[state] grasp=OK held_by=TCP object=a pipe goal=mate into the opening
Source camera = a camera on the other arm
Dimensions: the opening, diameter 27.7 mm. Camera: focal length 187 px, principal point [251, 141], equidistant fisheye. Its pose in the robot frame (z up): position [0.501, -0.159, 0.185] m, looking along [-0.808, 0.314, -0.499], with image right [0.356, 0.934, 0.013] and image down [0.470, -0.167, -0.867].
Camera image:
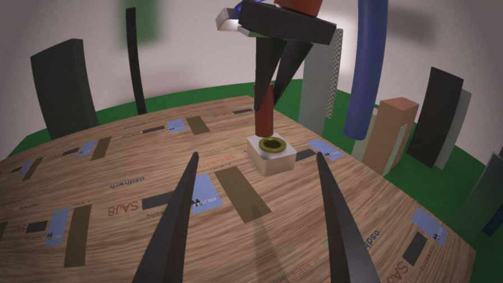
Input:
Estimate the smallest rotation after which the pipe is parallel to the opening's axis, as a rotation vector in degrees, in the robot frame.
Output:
[-1, 5, 0]
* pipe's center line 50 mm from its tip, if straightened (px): [265, 102]
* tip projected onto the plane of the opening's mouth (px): [263, 144]
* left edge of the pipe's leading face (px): [255, 133]

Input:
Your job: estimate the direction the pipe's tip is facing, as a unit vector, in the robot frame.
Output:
[0.08, 0.02, -1.00]

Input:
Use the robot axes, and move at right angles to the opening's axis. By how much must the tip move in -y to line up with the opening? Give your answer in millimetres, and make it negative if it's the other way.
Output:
-15
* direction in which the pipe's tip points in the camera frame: [0.04, 0.90, 0.44]
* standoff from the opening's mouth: 19 mm
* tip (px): [264, 133]
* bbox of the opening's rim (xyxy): [264, 138, 281, 147]

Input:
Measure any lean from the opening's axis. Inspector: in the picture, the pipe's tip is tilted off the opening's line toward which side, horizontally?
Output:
Right

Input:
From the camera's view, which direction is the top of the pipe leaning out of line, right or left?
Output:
Left

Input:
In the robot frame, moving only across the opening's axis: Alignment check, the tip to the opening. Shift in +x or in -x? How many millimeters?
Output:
Hard to tell from this view: probably between 2 mm -x and 9 mm +x. A closer look or another angle would help.

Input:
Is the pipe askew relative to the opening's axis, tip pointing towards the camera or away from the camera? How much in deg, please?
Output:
towards, 4°

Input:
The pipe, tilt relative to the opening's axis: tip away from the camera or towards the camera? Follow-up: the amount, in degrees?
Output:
towards, 4°
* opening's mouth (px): [272, 143]

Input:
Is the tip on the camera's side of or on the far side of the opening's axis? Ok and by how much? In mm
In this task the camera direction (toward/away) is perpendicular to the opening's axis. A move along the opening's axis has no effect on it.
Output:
Hard to tell from this view: probably between 11 mm to the camera's side and 3 mm to the far side. A closer look or another angle would help.
